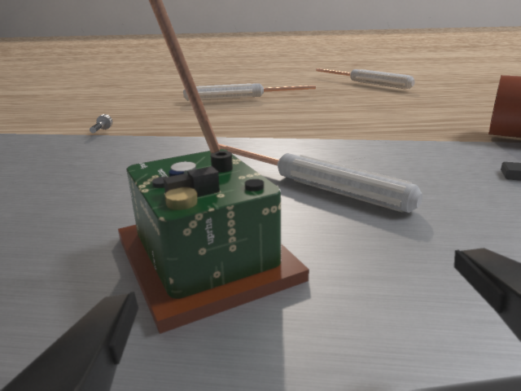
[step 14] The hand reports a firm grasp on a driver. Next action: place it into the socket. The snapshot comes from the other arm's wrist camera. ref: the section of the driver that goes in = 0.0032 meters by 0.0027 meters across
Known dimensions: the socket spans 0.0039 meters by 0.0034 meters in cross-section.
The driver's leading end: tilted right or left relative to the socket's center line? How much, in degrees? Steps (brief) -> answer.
Leading end at (215, 151)
30 mm back along its center line: (176, 51)
If it were straight, that would be at (208, 45)
The difference has a component of 32.5 px left
At about 3.73 px/mm, that's 32.5 / 3.73 = 8.7 mm
Its back end leans asin(8.7 / 30) = 17° that way, so its leading end points right
Final answer: Right, 17°

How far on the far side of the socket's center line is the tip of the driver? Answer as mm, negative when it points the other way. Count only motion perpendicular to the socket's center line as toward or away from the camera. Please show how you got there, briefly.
Leading end at (215, 151), socket at (221, 154)
Gap along the axis ≈ 1.6 mm
Pushed straight in, it lands at (216, 156)
Its miss has a component of 1.6 px toward the camera
Scale that way ≈ 1.11 px/mm
Offset = 1.6 / 1.11 = 1.4 mm
Final answer: -1.4

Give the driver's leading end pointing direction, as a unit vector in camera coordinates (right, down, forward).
[0.31, 0.85, 0.44]

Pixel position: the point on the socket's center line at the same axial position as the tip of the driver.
(220, 149)
